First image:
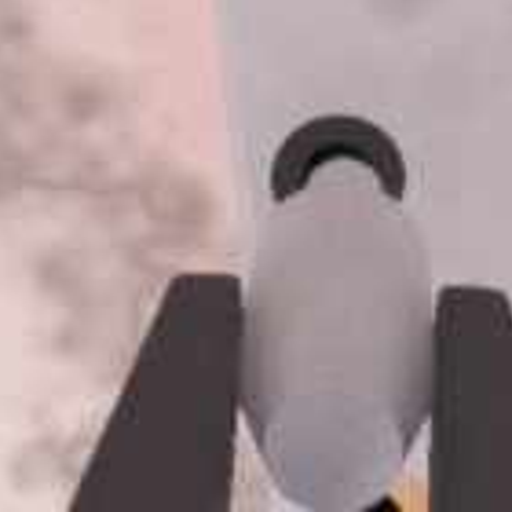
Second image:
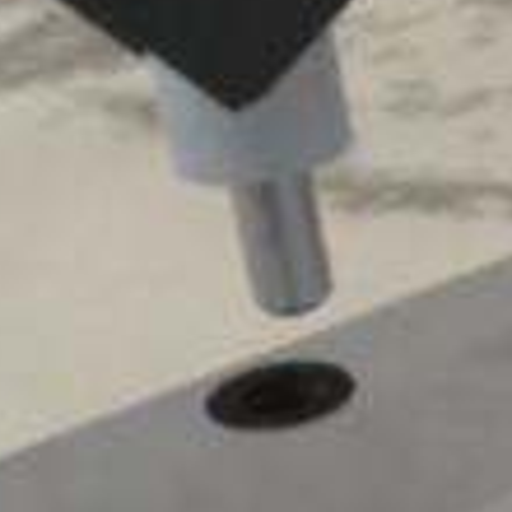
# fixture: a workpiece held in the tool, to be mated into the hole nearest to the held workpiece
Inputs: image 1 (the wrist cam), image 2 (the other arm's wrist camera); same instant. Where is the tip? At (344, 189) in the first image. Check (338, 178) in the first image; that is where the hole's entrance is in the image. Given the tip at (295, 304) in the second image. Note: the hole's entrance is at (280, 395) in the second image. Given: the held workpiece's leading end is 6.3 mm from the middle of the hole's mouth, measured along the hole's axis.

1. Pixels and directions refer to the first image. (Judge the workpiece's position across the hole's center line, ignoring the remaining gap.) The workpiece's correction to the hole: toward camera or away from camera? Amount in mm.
Away from camera, 2.1 mm.

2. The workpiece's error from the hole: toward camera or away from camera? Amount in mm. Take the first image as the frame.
Toward camera, 2.1 mm.
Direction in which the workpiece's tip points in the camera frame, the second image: [0.12, 0.90, 0.42]

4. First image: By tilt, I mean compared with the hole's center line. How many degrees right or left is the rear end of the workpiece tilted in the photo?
3° left.

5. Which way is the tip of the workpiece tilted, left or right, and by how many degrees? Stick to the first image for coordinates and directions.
Right, 3 degrees
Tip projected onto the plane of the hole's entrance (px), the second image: (310, 386)
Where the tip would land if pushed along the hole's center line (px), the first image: (341, 152)
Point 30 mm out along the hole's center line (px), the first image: (352, 401)
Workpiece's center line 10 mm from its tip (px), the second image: (266, 166)
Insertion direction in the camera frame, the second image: [0.07, 0.89, 0.46]
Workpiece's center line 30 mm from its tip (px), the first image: (332, 438)

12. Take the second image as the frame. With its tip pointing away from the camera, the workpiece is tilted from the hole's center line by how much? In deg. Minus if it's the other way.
-2

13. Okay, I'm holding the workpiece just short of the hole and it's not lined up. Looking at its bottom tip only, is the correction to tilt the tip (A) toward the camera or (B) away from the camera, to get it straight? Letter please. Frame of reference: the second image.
B

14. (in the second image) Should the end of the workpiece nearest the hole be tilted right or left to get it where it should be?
left
